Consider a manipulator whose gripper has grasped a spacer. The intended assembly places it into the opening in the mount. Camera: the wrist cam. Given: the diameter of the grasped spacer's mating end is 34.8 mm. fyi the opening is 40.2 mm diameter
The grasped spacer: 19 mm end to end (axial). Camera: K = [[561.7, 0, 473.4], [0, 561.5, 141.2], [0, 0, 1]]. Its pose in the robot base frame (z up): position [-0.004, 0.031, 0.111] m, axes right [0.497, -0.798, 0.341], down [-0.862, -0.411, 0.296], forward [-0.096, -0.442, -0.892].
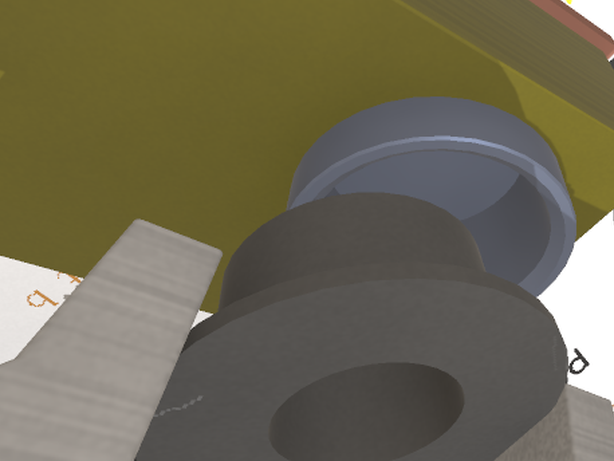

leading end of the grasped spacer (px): [358, 287]
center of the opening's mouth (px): [433, 252]
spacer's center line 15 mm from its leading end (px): [367, 388]
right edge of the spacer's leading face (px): [480, 271]
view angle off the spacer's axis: 50°
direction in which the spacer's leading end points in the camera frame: [-0.23, -0.59, 0.78]
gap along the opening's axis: 11.7 mm
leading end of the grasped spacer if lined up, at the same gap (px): [437, 313]
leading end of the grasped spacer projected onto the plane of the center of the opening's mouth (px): [362, 225]

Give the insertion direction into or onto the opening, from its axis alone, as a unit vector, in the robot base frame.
[0.41, 0.00, -0.91]

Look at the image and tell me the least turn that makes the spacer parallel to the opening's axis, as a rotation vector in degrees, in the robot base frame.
[-4, -6, -2]

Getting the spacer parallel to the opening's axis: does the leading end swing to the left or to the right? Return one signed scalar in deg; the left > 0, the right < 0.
-7

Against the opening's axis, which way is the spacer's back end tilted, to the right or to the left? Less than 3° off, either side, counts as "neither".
right

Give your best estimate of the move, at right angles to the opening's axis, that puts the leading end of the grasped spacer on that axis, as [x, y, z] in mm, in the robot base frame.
[0.0, -13.2, 0.0]

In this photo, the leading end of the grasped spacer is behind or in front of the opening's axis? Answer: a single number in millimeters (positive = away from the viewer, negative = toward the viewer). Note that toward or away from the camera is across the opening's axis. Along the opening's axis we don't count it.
-7.0

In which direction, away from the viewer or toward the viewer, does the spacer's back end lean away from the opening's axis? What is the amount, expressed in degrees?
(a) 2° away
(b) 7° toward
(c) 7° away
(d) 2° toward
d

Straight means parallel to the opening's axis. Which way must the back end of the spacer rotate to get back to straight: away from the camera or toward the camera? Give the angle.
Away from the camera, 2°

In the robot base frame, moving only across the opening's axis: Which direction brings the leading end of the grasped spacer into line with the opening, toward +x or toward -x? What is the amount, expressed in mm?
0.0 mm

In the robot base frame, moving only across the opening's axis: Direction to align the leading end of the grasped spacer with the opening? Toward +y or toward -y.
-y
